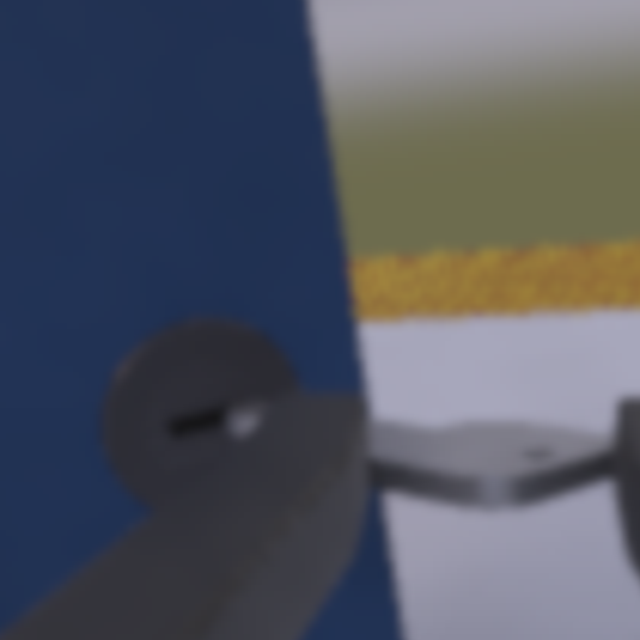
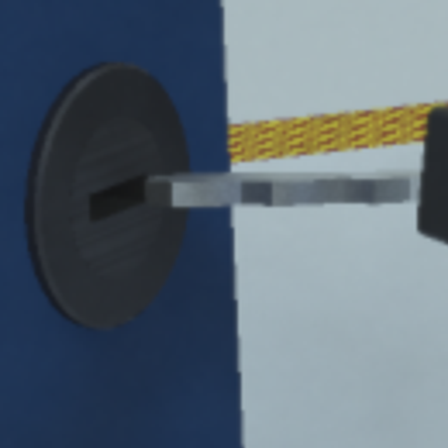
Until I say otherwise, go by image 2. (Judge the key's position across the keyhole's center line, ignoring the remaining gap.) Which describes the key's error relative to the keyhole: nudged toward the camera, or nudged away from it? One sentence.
It's nudged away from the camera.

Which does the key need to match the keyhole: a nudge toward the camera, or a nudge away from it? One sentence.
It needs a nudge toward the camera.

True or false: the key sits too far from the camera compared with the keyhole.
True

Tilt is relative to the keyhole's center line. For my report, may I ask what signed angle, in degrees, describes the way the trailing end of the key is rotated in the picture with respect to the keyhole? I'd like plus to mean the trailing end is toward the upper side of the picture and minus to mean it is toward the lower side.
+7°

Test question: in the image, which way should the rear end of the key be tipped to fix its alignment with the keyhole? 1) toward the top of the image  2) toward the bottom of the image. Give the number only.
2

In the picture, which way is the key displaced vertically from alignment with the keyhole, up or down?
Up

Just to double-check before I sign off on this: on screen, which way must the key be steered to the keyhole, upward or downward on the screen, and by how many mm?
Downward, 1.0 mm

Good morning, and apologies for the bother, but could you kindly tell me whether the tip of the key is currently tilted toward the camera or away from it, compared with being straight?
Toward

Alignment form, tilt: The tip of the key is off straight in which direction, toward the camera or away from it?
The tip is off straight by 23° toward the camera.

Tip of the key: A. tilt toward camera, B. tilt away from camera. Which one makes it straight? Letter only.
B
